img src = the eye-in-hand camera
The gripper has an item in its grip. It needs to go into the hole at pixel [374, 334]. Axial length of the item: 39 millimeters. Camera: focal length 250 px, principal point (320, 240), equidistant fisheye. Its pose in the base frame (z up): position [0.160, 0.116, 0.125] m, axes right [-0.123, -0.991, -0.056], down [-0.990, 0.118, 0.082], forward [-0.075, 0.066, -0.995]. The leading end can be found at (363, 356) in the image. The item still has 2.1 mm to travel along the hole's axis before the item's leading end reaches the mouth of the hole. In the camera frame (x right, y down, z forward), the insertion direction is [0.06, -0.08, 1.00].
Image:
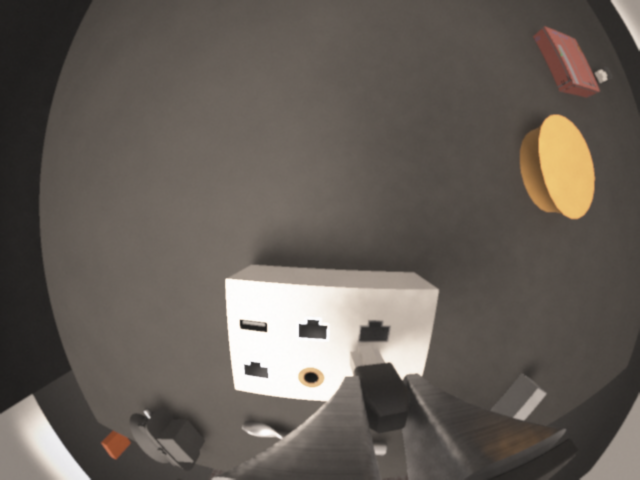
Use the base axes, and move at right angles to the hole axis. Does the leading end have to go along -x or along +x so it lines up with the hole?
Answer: +x
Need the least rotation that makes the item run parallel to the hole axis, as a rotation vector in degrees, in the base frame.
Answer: [-7, 1, 0]
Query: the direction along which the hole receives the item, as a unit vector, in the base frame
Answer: [0.00, 0.00, -1.00]
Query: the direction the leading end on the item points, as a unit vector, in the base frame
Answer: [0.02, 0.12, -0.99]
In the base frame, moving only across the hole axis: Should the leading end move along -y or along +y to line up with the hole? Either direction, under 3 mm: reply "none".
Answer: -y
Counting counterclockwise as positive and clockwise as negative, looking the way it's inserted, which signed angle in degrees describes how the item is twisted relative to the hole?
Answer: 4°
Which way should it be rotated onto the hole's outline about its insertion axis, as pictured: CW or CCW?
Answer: CW
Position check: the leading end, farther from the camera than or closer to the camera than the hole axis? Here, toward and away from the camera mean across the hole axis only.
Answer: Farther
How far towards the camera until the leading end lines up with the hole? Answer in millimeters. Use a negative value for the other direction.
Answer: 8
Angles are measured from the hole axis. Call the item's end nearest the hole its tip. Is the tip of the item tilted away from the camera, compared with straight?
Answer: No
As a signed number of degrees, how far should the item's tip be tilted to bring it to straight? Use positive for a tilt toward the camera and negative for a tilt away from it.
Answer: -2°
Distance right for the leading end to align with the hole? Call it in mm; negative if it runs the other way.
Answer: 7
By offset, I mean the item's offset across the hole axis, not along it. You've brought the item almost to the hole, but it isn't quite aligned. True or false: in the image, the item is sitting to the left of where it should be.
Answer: True
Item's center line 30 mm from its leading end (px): (384, 404)
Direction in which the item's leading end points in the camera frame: [-0.06, -0.09, 0.99]
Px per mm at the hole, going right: 2.5
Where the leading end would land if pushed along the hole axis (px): (362, 354)
